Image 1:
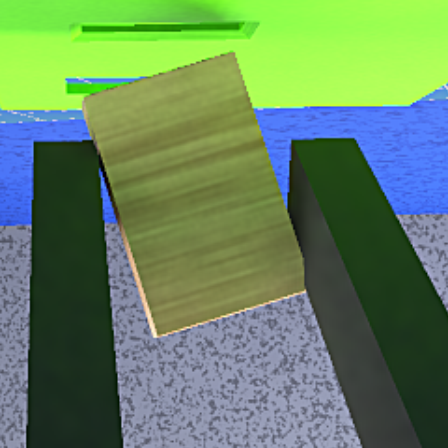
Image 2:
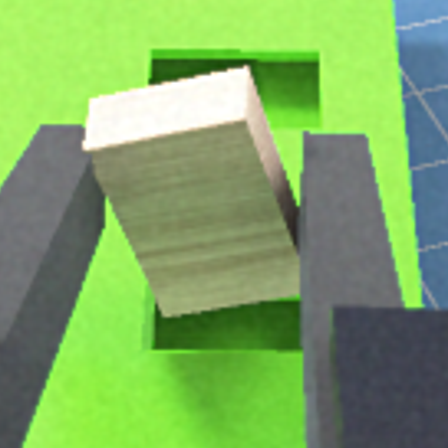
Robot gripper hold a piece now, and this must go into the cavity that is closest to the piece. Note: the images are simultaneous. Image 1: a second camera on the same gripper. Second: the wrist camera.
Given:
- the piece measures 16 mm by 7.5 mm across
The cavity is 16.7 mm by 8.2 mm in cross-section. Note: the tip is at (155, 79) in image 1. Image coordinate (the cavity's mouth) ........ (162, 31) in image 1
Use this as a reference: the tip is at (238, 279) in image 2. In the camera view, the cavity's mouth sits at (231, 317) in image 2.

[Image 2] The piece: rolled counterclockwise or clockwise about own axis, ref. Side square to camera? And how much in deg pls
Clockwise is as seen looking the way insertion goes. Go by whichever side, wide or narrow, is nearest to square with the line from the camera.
Clockwise, 18 degrees
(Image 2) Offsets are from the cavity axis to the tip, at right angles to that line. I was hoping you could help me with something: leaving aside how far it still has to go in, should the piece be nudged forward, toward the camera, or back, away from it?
forward
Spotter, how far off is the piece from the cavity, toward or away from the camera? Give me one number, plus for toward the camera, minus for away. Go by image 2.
-1 mm
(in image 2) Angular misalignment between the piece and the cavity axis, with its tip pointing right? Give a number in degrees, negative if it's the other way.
+17
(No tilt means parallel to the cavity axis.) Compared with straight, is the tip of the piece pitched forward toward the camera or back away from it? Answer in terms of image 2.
The tip is pitched back away from the camera.
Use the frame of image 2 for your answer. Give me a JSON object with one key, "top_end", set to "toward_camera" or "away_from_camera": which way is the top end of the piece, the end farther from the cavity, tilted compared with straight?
{"top_end": "toward_camera"}
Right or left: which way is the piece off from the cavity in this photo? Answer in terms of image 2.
It's off to the right.
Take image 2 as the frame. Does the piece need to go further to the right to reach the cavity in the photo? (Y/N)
N
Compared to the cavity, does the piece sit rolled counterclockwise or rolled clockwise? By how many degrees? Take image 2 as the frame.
Clockwise, 2 degrees
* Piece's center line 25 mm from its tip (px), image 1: (230, 312)
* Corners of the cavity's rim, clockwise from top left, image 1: (81, 25), (248, 23), (240, 37), (81, 39)
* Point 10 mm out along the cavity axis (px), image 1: (164, 128)
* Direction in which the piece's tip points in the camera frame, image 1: [-0.29, -0.95, 0.13]
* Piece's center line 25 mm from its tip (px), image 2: (165, 108)
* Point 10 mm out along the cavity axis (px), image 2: (231, 251)
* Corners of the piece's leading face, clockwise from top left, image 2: (168, 266), (312, 241), (312, 293), (164, 318)
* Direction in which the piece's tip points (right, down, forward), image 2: [0.28, 0.65, 0.70]
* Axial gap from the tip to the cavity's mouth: 5 mm
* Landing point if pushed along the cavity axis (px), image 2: (238, 311)
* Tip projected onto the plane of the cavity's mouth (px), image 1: (155, 33)
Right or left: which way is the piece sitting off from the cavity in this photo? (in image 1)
left
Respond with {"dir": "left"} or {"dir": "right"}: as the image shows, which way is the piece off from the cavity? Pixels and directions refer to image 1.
{"dir": "left"}
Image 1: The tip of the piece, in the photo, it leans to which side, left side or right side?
left
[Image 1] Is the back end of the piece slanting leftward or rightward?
It slants rightward.
